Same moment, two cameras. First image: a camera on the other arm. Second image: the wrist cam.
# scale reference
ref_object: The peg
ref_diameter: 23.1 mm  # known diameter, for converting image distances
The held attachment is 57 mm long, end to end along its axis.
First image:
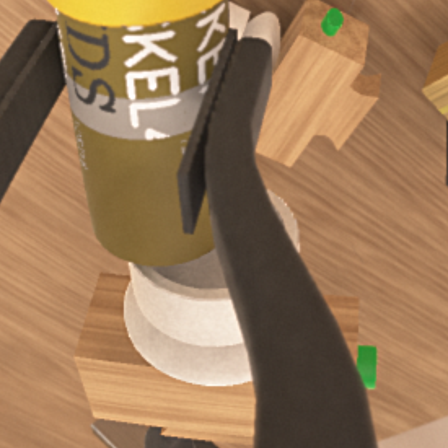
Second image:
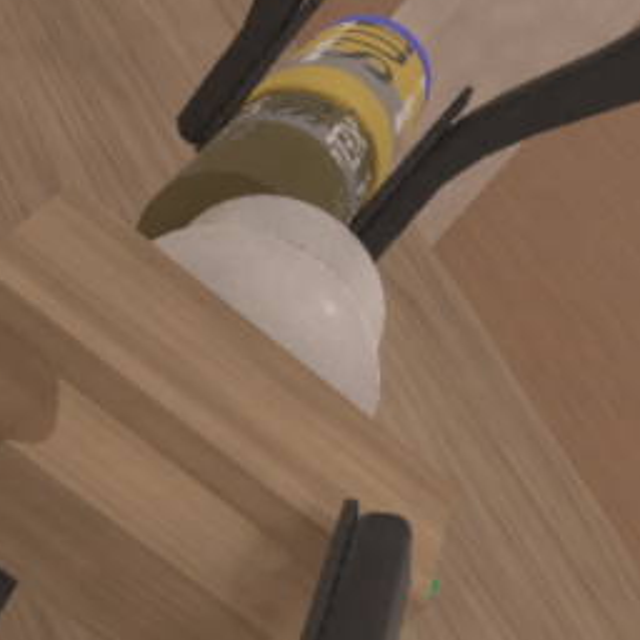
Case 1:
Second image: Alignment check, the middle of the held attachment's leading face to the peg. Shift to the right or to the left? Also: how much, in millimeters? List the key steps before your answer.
Leading end at x=271, y=303, peg at x=221, y=261
Gap along the axis ≈ 2.4 mm
Pushed straight on, it lands at x=276, y=295
Its miss has a component of 50.7 px to the right
Scale that way ≈ 7.88 px/mm
Offset = 50.7 / 7.88 = 6.4 mm
Answer: Left, 6.4 mm
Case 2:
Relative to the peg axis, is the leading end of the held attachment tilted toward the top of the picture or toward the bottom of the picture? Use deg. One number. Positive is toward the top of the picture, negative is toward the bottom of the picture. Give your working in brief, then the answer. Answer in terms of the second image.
Leading end at x=271, y=303
50 mm back along its center line: x=131, y=533
If it were straight, that would be at x=143, y=527
The difference has a component of 6.5 px toward the bottom of the picture
At about 9.89 px/mm, that's 6.5 / 9.89 = 0.7 mm
Its back end leans asin(0.7 / 50) = 1° that way, so its leading end points toward the top of the picture
Answer: +1
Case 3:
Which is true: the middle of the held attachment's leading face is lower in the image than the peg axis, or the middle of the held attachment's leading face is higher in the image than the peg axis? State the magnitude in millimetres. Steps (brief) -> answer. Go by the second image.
Leading end at x=271, y=303, peg at x=221, y=261
Gap along the axis ≈ 2.4 mm
Pushed straight on, it lands at x=276, y=295
Its miss has a component of 36.2 px toward the bottom of the picture
Scale that way ≈ 7.64 px/mm
Offset = 36.2 / 7.64 = 4.7 mm
Answer: Lower, 4.7 mm
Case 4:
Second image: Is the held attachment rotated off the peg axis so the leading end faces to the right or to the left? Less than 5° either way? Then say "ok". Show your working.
Leading end at x=271, y=303
50 mm back along its center line: x=131, y=533
If it were straight, that would be at x=143, y=527
The difference has a component of 13.6 px to the left
At about 10.61 px/mm, that's 13.6 / 10.61 = 1.3 mm
Its back end leans asin(1.3 / 50) = 1° that way, so its leading end points to the right
Answer: ok
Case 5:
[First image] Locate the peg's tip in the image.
x=163, y=213
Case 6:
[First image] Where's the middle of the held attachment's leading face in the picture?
x=211, y=232
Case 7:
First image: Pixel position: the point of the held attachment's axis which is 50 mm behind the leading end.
x=226, y=400
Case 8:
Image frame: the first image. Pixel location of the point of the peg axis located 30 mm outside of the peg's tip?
x=179, y=331
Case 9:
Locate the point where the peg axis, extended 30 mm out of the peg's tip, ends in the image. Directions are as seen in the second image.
x=144, y=367
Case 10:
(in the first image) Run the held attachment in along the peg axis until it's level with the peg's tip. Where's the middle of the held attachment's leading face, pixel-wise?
x=211, y=221
